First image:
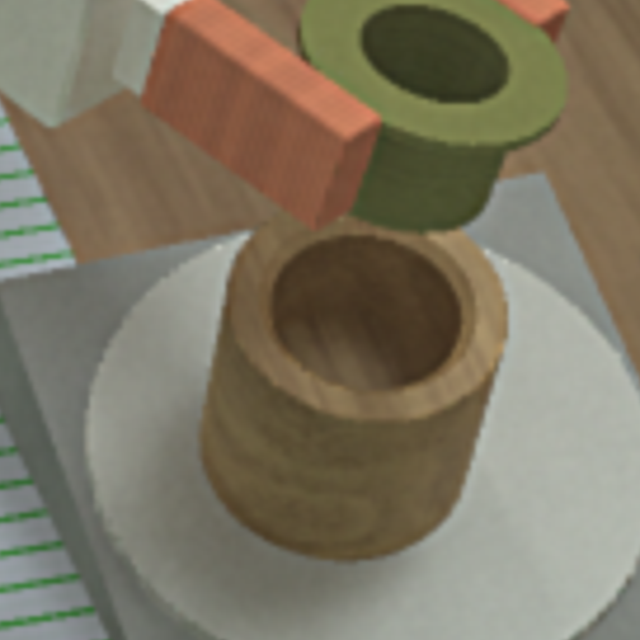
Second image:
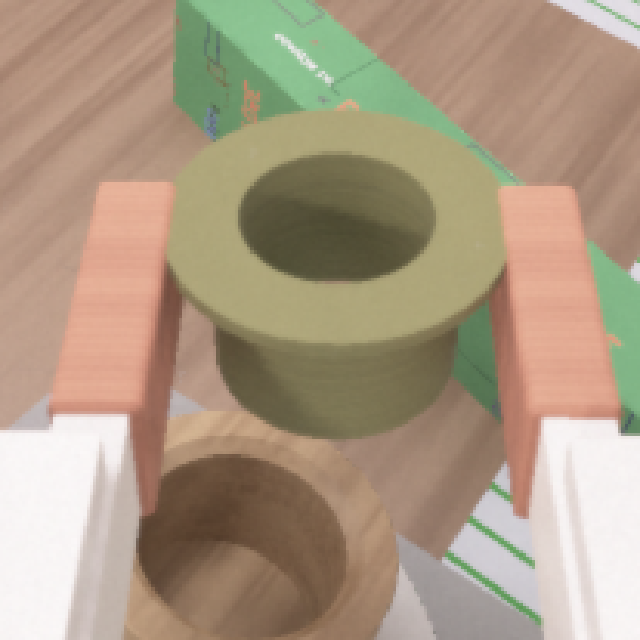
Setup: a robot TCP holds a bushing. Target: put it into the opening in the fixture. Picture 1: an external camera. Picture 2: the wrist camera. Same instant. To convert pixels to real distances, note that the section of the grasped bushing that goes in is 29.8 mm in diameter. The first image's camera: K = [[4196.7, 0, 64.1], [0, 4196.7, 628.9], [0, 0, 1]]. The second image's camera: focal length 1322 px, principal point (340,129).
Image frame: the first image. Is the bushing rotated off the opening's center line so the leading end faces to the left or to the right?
Left

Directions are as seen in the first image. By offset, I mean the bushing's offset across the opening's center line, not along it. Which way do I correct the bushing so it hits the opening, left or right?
right

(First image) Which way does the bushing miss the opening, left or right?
left

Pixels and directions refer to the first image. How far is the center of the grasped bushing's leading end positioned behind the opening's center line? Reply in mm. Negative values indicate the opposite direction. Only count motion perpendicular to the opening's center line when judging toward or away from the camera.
-3

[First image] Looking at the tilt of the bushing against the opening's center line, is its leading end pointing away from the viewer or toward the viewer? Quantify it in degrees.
Toward, 13°

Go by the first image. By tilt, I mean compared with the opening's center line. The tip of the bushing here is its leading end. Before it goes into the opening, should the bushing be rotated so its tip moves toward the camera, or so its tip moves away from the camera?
It should be rotated so its tip moves away from the camera.
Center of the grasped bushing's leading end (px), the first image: (394,167)
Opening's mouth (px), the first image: (367,304)
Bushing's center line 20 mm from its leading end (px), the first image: (431,62)
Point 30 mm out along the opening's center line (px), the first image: (396,183)
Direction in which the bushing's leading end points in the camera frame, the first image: [-0.22, 0.68, 0.70]
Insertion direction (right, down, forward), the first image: [-0.08, 0.54, 0.84]
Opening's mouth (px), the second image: (245,532)
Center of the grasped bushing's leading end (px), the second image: (335,344)
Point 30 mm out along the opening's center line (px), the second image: (295,386)
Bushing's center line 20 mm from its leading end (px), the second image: (336,224)
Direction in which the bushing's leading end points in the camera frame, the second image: [-0.01, 0.79, 0.61]
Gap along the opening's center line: 38 mm
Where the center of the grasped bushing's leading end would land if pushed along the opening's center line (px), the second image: (269,531)
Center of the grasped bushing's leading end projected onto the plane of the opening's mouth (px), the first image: (358,319)
